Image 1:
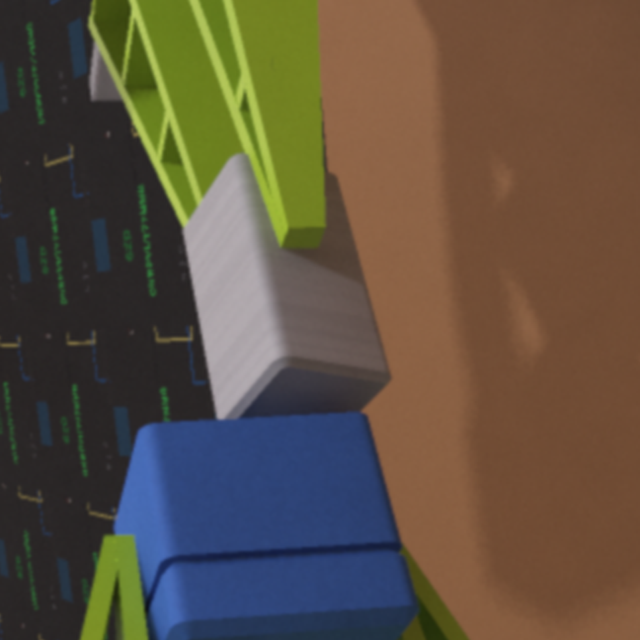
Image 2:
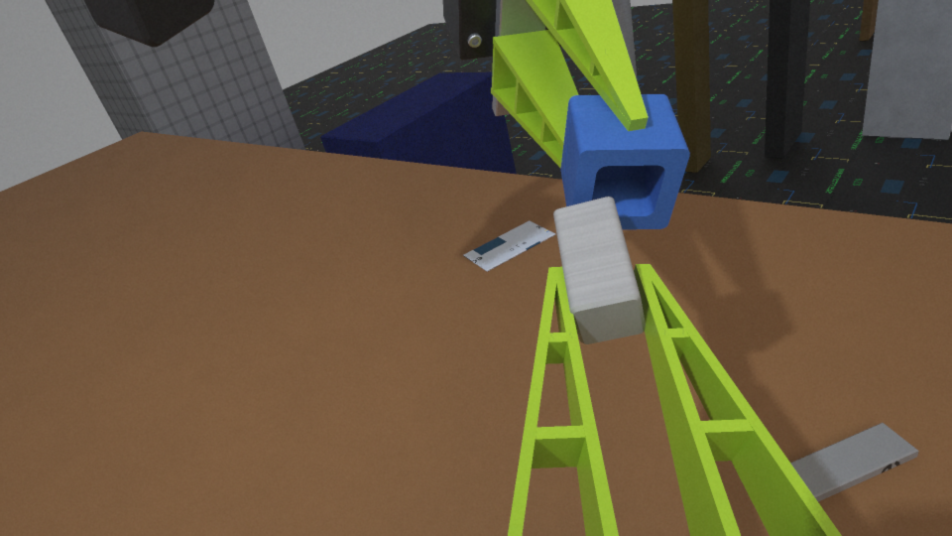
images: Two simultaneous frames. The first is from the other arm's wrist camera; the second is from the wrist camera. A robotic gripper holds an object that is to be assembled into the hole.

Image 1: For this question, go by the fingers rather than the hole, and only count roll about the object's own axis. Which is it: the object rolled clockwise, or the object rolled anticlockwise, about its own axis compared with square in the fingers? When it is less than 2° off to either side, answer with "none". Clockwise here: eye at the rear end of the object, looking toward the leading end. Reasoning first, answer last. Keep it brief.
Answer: Across its leading end, its midline runs from [252, 400] to [355, 416]
Square in the fingers, that would run from [246, 411] to [362, 407]
So it's rolled about 17° anticlockwise
=> Anticlockwise
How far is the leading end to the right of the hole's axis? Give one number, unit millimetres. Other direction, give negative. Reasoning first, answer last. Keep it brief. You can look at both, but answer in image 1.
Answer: Leading end at [304, 409], hole at [233, 476]
Gap along the axis ≈ 3.0 mm
Pushed straight in, it lands at [310, 431]
Its miss has a component of 84.6 px to the right
Scale that way ≈ 9.13 px/mm
Offset = 84.6 / 9.13 = 9.3 mm
=> 9.3
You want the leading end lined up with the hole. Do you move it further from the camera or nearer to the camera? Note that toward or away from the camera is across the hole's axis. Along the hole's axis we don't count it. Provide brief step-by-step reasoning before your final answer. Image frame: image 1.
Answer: Image 1: leading end at [304, 409], hole at [233, 476]
Image 2: leading end at [587, 221], hole at [626, 192]
Let g be the gap along the axis, d the offset away from image 1's camera, and s the offset to the right in image 1
s ≈ 9.3 mm
In image 1 it looks 5.8 mm out along the axis: 0.88 g - 0.47 d + 0.02 s = 5.8
In image 2 it looks 4.3 mm out along the axis: 0.68 g + 0.47 d + 0.57 s = 4.3
Solving: g = 3.0 mm, d = -6.4 mm
=> Further
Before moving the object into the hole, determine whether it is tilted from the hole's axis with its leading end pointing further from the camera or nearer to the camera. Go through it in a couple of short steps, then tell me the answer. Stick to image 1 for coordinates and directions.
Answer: Leading end at [304, 409]
30 mm back along its center line: [259, 206]
If it were straight, that would be at [255, 201]
The difference has a component of 5.7 px further from the camera
At about 5.36 px/mm, that's 5.7 / 5.36 = 1.1 mm
Its rear end leans asin(1.1 / 30) = 2° that way, so its leading end points nearer to the camera
=> Nearer
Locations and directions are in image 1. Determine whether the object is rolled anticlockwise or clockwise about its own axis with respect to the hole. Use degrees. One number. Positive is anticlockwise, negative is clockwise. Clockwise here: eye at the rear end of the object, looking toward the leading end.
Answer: 17
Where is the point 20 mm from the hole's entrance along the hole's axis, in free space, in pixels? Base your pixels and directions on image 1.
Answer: [205, 335]
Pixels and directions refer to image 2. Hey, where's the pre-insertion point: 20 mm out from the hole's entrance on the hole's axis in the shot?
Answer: [642, 252]
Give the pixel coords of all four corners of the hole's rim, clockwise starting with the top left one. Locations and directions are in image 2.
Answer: [597, 166], [667, 165], [652, 216], [588, 217]
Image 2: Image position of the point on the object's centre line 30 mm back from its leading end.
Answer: [608, 320]
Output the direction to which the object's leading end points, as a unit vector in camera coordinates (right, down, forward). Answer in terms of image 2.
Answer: [-0.04, -0.75, 0.65]
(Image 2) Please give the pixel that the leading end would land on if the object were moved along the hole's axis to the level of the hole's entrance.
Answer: [585, 213]
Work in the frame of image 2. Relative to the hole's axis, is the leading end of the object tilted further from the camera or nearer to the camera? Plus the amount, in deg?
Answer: Nearer, 2°
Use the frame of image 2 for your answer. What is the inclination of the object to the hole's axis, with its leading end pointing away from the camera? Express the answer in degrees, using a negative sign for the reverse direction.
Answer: -2
